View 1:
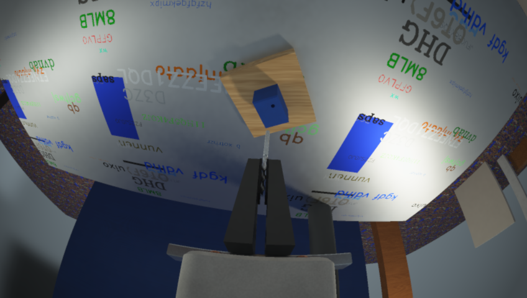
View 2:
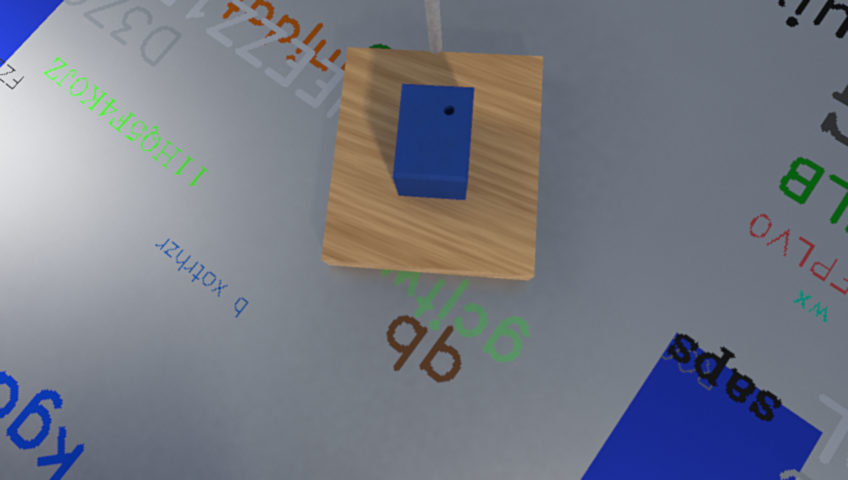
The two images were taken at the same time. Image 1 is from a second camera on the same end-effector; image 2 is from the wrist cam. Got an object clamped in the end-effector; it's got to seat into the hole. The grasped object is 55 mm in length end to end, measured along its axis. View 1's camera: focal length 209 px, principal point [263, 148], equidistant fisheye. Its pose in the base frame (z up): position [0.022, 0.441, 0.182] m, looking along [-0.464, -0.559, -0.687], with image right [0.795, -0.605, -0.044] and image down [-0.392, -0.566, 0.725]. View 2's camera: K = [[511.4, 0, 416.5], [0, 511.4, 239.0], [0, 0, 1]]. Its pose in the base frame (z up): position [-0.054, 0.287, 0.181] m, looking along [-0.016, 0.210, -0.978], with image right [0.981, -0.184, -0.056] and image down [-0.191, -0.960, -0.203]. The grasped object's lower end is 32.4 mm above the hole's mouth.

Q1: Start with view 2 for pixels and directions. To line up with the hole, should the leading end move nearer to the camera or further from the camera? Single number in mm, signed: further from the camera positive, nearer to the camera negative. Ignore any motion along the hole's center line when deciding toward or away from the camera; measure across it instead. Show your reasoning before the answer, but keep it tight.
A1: View 2: leading end at [436, 48], hole at [449, 109]
View 1: leading end at [267, 131], hole at [272, 106]
Let g be the gap along the axis, d the offset away from view 2's camera, and s the offset to the right in view 2
s ≈ -3.5 mm
In view 2 it looks 14.8 mm out along the axis: 0.44 g + 0.9 d + 0.02 s = 14.8
In view 1 it looks 19.1 mm out along the axis: 0.57 g - 0.74 d - 0.36 s = 19.1
Solving: g = 32.3 mm, d = 0.7 mm
Answer: -0.7
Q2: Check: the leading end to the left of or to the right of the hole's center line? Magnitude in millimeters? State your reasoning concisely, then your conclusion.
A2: Leading end at [436, 48], hole at [449, 109]
Gap along the axis ≈ 32.4 mm
Pushed straight in, it lands at [438, 107]
Its miss has a component of 11.1 px to the left
Scale that way ≈ 3.21 px/mm
Offset = 11.1 / 3.21 = 3.5 mm
Answer: left, 3.5 mm
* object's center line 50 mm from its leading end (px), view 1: [262, 188]
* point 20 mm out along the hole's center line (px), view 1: [272, 120]
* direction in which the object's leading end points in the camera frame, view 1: [0.08, -0.72, 0.69]
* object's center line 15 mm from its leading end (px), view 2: [432, 9]
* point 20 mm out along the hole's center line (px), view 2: [449, 77]
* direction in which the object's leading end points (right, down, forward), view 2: [0.09, 0.22, 0.97]
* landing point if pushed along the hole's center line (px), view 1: [268, 106]
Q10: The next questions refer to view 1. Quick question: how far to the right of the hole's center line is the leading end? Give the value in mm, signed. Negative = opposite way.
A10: -3.5
